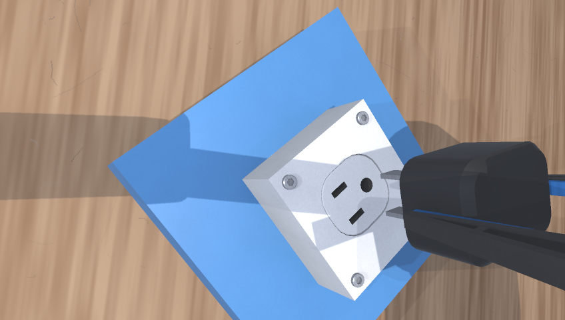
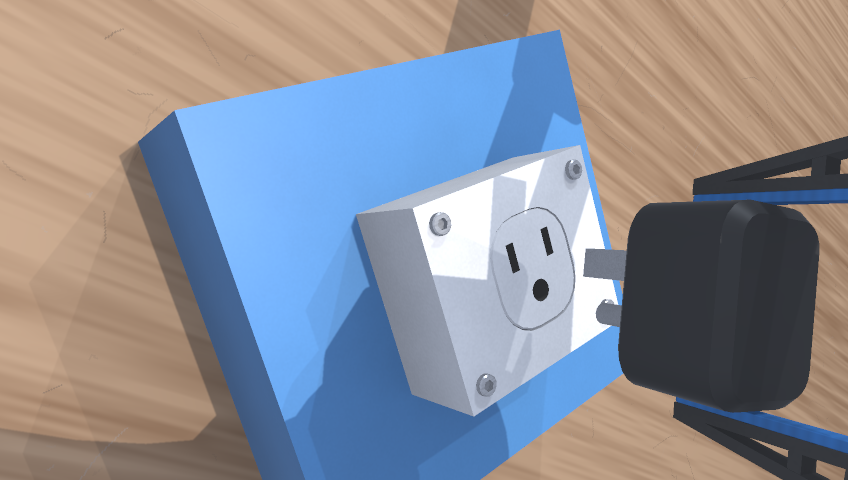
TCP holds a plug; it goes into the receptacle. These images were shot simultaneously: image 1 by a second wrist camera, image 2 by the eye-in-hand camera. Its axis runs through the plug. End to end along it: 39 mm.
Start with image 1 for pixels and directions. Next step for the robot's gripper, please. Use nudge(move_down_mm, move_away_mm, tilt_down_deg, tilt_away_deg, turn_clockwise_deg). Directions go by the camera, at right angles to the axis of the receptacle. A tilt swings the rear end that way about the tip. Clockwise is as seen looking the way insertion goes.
nudge(2.7, -3.0, -4, -4, -25)
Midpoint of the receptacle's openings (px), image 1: (356, 194)
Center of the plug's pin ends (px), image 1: (400, 188)
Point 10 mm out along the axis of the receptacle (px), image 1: (373, 195)
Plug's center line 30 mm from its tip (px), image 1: (481, 198)
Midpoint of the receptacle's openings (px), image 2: (535, 268)
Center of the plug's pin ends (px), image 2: (604, 287)
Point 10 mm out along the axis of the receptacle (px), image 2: (565, 269)
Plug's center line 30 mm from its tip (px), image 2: (726, 302)
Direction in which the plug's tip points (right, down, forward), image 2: [-0.49, -0.03, 0.87]
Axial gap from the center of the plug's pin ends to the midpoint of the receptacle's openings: 20 mm
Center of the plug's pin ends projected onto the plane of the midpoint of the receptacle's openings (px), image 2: (539, 283)
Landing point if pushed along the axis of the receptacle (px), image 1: (363, 187)
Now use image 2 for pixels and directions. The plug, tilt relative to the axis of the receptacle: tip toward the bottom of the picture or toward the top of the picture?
Up
